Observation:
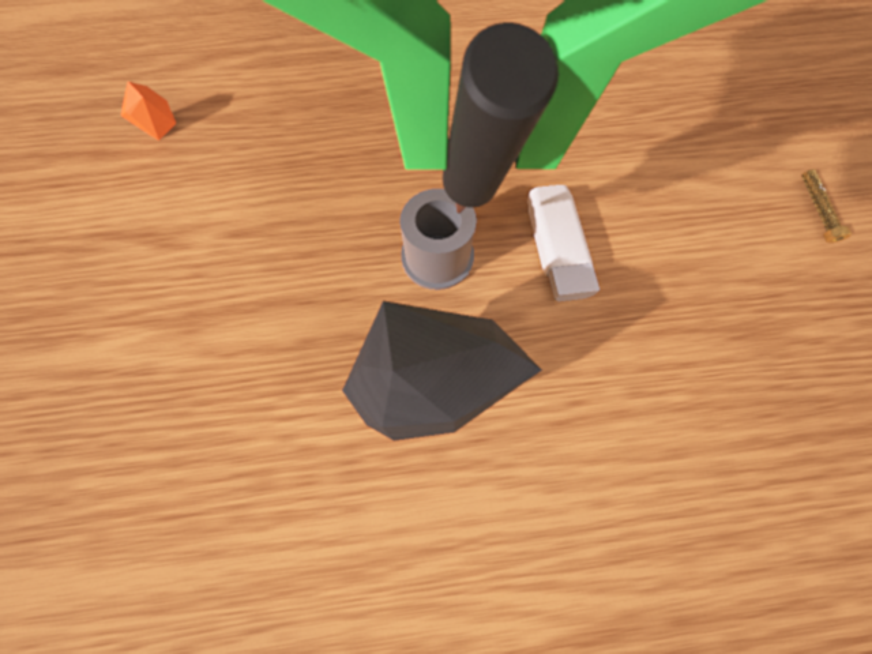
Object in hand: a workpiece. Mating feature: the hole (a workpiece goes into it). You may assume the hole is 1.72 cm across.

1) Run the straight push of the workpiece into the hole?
No. Swing the workpiece's rear end 5° to the left and 17° away from the viewer, pivoting on its tip. Move the workpiece 7.4 mm to the left. Then slide it straight in.
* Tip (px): (459, 210)
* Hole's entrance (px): (438, 219)
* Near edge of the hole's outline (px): (436, 239)
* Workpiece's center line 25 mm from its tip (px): (471, 178)
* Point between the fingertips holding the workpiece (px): (480, 150)
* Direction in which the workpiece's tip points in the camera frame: [-0.06, 0.02, 1.00]
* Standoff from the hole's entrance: 7.5 mm
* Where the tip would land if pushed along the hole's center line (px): (457, 224)
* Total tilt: 18°
